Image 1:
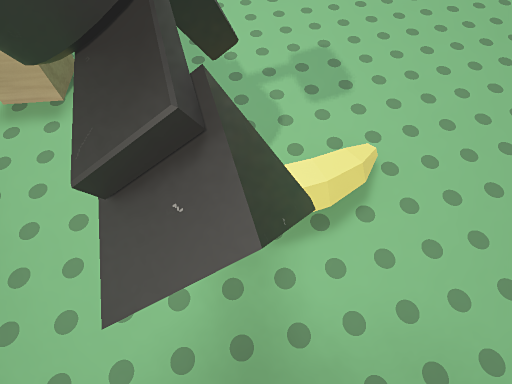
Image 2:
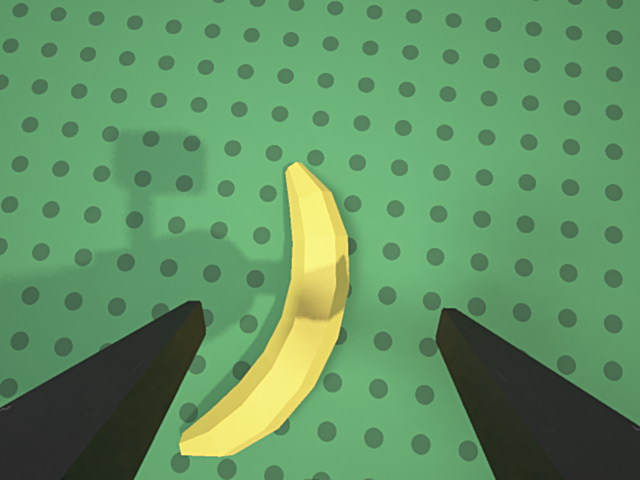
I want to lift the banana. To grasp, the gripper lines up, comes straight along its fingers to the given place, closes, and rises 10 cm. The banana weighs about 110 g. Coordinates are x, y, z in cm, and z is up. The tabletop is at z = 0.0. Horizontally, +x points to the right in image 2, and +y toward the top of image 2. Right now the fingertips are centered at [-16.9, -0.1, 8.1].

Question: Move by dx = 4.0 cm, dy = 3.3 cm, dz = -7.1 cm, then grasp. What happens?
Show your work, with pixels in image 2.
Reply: Open fingertips: [316, 246] and [453, 249]
Their height above the table: 1.0 cm
Way in: a finger hits the banana at [307, 279].
Answer: A finger hits the banana on the way in.
